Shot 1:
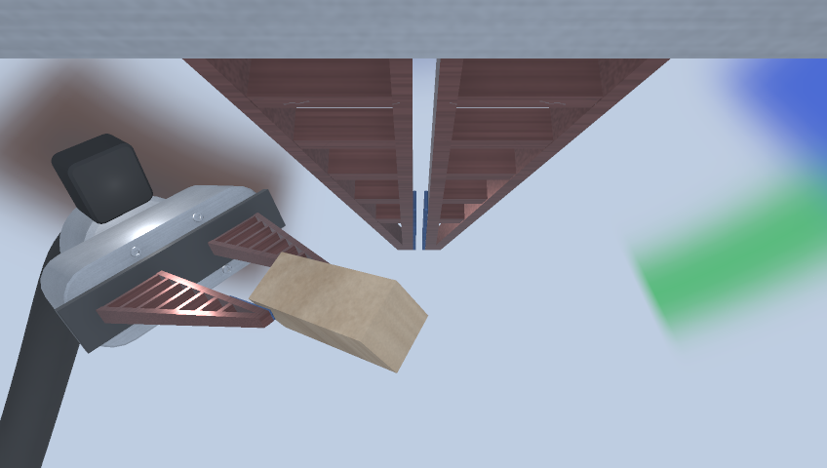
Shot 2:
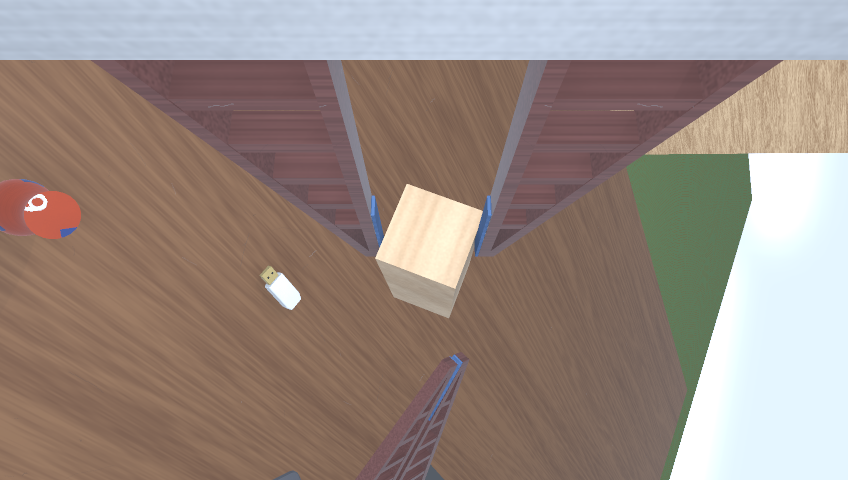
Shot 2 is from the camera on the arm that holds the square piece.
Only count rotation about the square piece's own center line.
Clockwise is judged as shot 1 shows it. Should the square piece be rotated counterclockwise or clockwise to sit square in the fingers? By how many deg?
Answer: 21° clockwise
